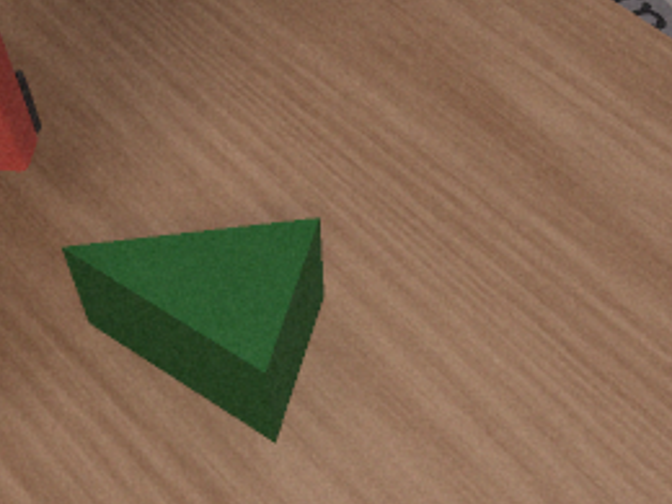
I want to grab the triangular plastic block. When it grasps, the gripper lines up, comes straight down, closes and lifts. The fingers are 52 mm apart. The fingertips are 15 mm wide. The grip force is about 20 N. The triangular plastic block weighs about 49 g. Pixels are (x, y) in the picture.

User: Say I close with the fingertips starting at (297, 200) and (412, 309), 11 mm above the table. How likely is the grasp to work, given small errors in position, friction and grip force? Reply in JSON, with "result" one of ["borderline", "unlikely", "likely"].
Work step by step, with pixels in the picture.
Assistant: Way in: clear.
Between the pads: nothing. They close 3 mm to the side of it.
Answer: {"result": "unlikely"}
